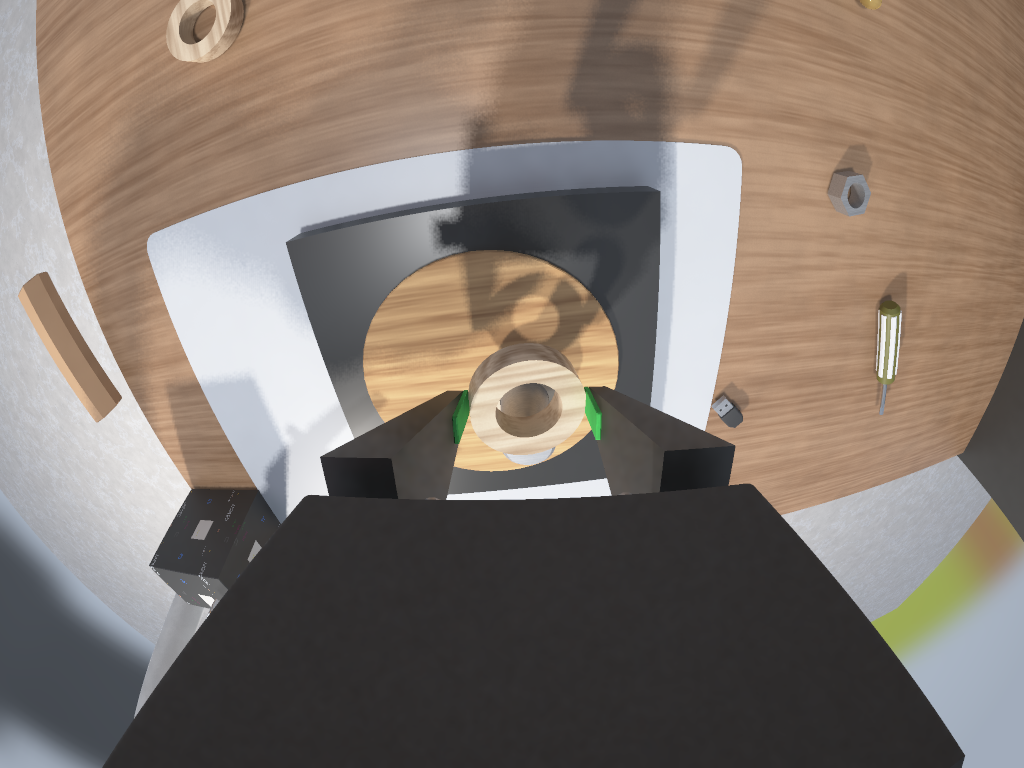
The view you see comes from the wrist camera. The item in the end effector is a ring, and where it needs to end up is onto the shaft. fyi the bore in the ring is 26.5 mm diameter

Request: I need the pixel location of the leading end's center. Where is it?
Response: [523, 391]

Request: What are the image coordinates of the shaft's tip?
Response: [528, 448]

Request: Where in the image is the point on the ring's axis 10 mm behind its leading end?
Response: [527, 406]

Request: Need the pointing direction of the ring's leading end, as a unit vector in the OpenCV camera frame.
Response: [-0.14, -0.55, 0.82]

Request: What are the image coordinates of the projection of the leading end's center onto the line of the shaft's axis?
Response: [529, 451]

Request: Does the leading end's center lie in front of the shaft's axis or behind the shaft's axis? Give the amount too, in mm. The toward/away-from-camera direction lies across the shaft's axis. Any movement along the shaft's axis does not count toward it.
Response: 33.8 mm in front

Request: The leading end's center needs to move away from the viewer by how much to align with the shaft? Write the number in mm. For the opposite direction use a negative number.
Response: 33.8

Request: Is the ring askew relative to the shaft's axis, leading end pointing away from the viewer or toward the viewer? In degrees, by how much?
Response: 1° toward

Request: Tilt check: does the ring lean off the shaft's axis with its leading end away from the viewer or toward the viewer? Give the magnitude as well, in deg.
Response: 1° toward

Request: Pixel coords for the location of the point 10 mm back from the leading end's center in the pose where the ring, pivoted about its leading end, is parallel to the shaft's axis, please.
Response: [525, 406]

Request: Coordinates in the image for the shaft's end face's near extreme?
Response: [527, 430]

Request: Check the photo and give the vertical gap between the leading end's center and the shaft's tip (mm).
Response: 2.5

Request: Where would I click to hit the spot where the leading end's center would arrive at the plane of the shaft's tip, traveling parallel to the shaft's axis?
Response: [523, 388]
